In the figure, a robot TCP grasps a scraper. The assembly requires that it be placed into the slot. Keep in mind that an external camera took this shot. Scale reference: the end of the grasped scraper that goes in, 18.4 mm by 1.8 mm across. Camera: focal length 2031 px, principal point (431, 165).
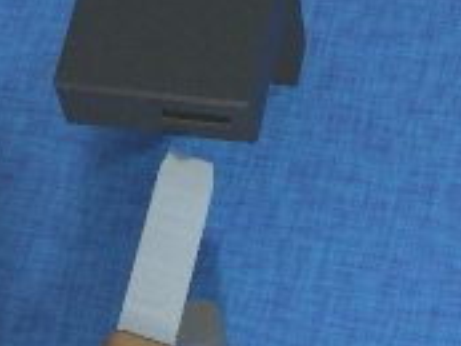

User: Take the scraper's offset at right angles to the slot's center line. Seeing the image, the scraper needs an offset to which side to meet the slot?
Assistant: The left
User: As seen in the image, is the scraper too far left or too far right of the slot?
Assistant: Too far right
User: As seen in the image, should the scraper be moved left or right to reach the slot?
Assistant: Left
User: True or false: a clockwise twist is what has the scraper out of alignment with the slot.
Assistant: True
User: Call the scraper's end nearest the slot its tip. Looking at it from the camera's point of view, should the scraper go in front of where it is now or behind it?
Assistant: front
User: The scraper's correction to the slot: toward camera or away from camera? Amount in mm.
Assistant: Toward camera, 6 mm.
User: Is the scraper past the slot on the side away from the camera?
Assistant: Yes
